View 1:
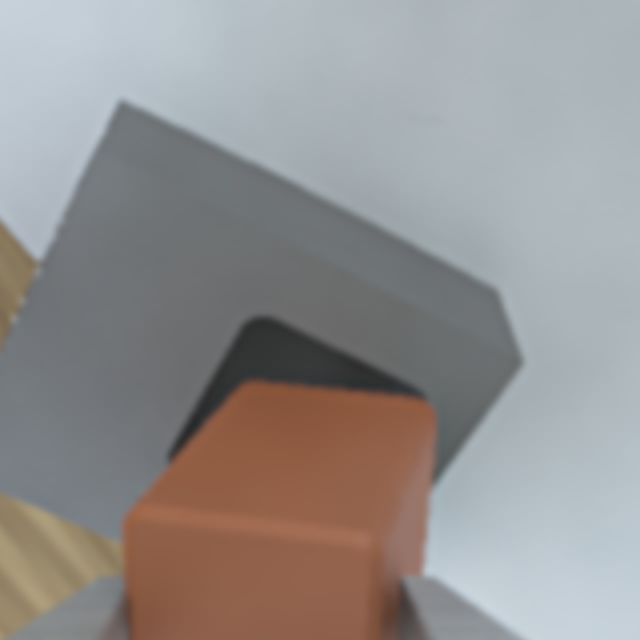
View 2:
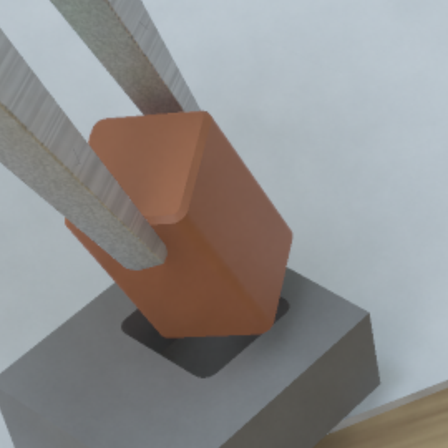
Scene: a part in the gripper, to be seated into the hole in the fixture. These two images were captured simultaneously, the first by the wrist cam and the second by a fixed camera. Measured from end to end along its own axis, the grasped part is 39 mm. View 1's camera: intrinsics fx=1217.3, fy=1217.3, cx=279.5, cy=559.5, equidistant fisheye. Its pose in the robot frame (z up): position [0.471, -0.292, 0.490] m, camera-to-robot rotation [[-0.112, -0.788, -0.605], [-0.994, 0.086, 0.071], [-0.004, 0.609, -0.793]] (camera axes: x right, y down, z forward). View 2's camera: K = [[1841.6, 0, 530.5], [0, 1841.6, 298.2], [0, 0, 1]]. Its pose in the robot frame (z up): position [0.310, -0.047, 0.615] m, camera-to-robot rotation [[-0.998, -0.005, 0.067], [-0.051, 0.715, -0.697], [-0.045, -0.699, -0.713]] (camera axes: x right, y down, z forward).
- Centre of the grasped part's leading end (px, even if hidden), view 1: x=332, y=482
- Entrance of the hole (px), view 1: x=295, y=432
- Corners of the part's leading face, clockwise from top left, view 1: x=244, y=386, x=429, y=405, x=416, y=576, x=242, y=554
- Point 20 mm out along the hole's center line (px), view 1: x=296, y=531
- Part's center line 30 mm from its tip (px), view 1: x=270, y=597
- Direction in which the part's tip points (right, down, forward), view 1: [0.24, -0.42, 0.88]
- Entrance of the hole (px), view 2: x=205, y=316
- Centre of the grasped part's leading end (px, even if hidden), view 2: x=228, y=284
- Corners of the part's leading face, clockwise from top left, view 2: x=190, y=240, x=291, y=234, x=269, y=332, x=165, y=336
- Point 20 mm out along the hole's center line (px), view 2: x=186, y=239
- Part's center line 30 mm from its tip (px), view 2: x=158, y=195
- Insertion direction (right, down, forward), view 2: [0.04, 0.70, 0.71]
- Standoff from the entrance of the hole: 5 mm
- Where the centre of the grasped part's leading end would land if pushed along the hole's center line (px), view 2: x=232, y=301
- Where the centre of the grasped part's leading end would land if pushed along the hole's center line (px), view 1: x=330, y=461
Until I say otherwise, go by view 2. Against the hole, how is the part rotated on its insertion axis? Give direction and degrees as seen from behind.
Anticlockwise 28.3°
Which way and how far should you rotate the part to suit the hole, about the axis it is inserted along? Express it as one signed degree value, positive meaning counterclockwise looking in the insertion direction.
-28.3°
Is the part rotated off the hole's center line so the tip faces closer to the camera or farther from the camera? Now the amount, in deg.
Farther, 7.4 degrees
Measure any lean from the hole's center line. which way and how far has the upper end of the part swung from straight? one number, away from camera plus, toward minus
-7.4°
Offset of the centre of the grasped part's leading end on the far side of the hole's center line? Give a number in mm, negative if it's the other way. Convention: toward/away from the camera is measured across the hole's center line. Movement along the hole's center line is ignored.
2
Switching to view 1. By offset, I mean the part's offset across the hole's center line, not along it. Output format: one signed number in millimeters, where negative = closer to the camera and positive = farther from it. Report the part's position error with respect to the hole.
4
